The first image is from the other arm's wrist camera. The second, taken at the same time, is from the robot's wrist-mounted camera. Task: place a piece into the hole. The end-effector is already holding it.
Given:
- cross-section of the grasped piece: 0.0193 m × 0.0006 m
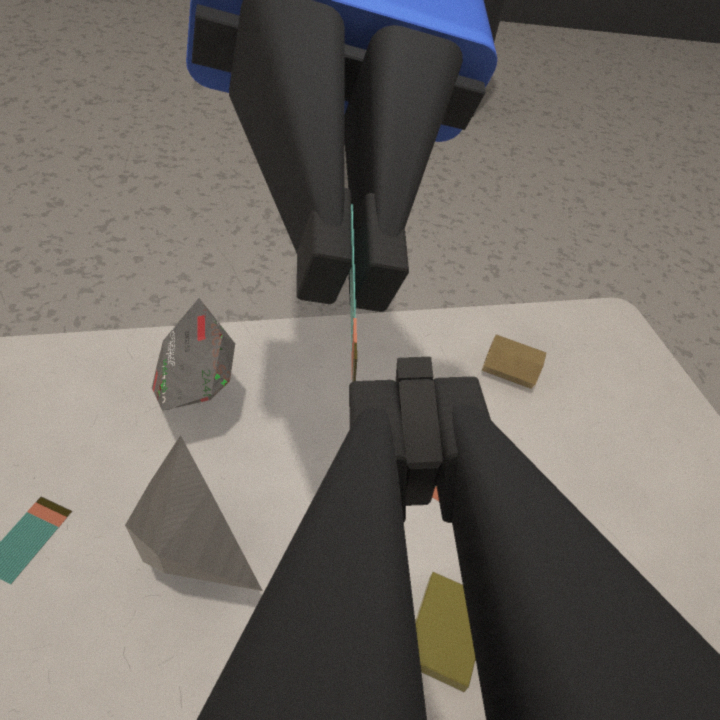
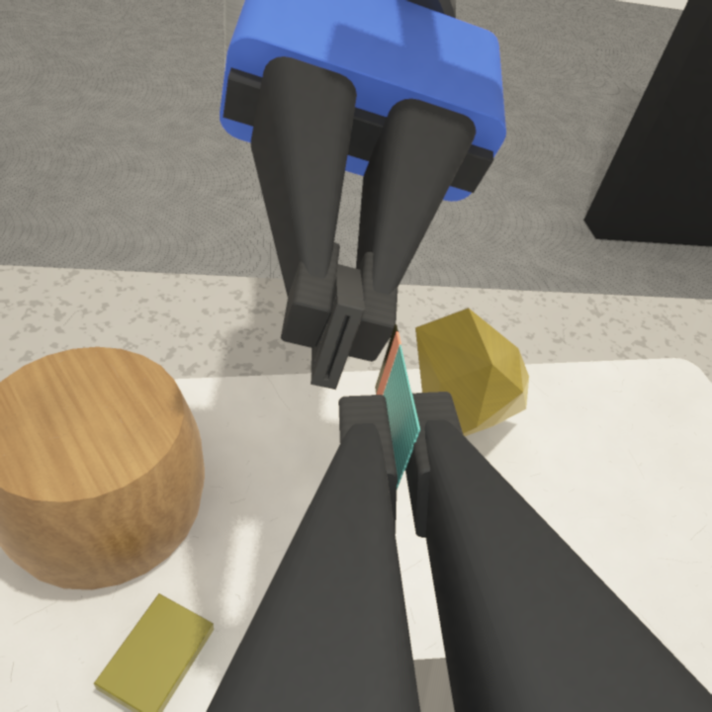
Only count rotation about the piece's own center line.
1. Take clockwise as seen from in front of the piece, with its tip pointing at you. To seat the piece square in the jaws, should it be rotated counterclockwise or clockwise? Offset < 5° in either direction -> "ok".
Clockwise
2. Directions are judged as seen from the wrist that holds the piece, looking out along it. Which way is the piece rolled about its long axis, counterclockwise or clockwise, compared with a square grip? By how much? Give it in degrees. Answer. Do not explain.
15° clockwise
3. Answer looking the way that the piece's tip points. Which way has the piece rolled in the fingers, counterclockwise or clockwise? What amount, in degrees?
15° clockwise
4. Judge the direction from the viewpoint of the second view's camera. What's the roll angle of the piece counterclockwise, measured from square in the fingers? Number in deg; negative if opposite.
-15
